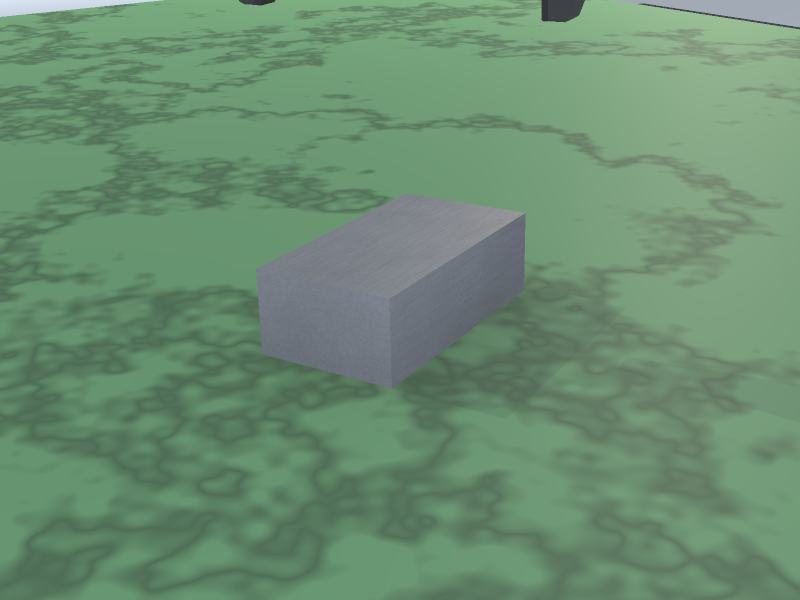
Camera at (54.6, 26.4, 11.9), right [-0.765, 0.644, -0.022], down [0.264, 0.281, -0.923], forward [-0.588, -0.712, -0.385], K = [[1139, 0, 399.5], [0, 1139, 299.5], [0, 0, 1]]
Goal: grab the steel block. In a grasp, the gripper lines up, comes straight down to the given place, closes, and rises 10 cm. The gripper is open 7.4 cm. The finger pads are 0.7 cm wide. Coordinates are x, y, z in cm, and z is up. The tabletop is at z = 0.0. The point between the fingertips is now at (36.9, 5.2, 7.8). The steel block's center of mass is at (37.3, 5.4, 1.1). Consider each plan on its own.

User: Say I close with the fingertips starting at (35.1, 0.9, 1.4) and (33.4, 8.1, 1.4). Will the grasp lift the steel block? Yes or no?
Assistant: Yes

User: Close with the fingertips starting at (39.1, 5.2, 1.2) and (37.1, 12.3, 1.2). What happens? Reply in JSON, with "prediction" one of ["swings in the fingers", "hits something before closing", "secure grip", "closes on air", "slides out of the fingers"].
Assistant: {"prediction": "hits something before closing"}

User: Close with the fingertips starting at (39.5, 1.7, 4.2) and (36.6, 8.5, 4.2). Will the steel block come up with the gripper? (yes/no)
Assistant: no

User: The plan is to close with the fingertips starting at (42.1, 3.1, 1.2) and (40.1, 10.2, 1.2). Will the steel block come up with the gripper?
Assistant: No

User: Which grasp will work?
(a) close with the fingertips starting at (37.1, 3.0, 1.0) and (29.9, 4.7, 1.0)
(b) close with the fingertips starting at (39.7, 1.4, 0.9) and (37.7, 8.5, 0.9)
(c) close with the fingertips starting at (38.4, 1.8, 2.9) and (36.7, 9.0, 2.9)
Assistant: (b)

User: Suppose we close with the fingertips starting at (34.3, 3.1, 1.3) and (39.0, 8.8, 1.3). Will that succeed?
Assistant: No
